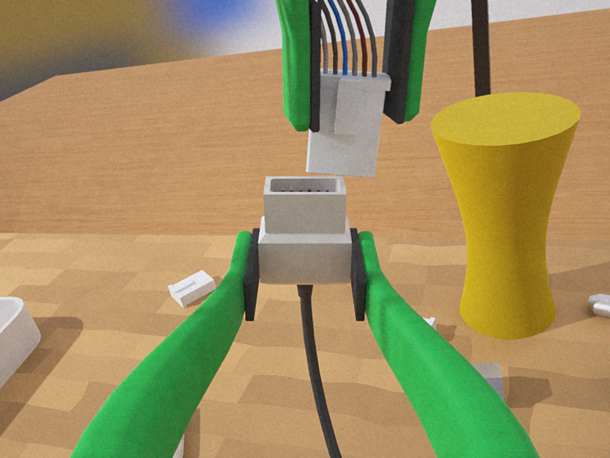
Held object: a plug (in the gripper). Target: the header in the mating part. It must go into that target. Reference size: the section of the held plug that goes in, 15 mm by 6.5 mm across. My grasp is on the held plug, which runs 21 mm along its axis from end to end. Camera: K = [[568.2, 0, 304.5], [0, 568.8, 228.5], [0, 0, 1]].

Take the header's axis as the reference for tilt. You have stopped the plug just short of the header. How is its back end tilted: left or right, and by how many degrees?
Right, 4°

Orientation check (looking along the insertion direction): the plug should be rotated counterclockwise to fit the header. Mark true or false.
True

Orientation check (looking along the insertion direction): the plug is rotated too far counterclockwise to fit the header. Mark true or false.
False

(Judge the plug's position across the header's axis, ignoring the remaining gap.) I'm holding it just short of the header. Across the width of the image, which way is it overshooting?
To the right.

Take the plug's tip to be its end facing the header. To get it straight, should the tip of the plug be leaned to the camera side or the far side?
Lean it 2° to the far side.

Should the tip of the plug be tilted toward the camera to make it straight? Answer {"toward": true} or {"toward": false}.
{"toward": false}

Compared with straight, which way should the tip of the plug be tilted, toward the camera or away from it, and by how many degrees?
Away from the camera, 2°

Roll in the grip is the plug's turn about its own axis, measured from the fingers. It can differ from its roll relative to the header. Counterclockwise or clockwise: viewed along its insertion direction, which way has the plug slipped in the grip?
It has slipped clockwise in the grip.

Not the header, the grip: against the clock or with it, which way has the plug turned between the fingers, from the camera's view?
with

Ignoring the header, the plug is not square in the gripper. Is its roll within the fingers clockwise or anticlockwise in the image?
Clockwise

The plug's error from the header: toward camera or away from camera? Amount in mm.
Away from camera, 2 mm.

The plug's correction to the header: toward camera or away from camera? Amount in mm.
Toward camera, 2 mm.

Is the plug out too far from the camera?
Yes
